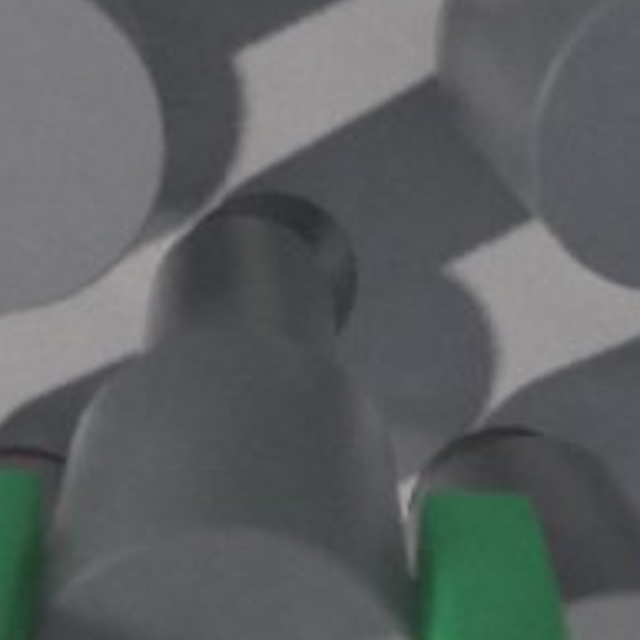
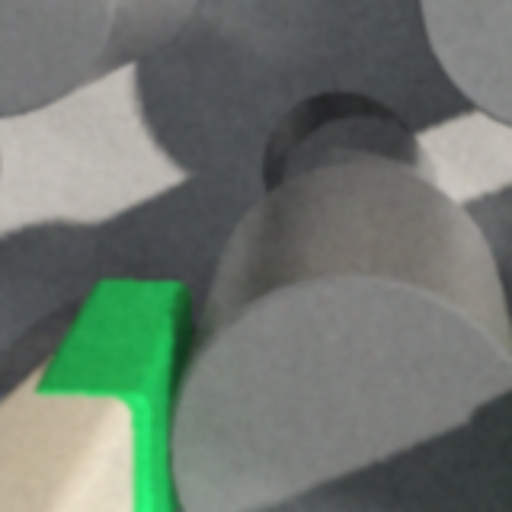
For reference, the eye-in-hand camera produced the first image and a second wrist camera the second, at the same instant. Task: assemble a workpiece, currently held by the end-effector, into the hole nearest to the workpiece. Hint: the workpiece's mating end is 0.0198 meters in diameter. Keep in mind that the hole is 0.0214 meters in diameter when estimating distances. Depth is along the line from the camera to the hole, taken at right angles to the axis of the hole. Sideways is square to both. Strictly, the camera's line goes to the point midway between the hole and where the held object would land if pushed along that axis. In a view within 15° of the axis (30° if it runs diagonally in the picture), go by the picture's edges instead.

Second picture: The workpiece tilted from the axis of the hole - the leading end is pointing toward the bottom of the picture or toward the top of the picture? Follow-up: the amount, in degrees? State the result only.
1° up
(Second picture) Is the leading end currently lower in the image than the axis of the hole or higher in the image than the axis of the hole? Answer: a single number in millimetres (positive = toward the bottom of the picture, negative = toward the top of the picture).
0.8
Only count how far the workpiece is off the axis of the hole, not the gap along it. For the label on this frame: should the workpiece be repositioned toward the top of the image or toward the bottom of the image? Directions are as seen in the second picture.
Top
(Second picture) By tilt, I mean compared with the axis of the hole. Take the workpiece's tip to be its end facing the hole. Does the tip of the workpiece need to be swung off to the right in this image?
Yes.
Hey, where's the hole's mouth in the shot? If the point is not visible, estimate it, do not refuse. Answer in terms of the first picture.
[264, 285]
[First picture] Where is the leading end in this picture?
[240, 306]
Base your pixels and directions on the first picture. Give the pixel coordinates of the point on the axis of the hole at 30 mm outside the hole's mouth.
[308, 393]
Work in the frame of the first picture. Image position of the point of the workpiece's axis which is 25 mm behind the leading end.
[236, 398]
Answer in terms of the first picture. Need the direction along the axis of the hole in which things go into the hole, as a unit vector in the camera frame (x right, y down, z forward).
[-0.14, -0.50, 0.86]
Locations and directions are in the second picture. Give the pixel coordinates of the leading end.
[360, 192]
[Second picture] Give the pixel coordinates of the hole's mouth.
[341, 171]
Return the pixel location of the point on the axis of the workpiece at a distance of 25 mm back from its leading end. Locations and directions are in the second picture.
[358, 249]
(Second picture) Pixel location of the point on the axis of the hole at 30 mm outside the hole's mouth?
[297, 231]
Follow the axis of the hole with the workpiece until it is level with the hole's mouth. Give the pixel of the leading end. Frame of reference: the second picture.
[369, 178]
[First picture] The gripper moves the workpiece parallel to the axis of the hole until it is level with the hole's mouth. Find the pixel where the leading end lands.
[231, 280]
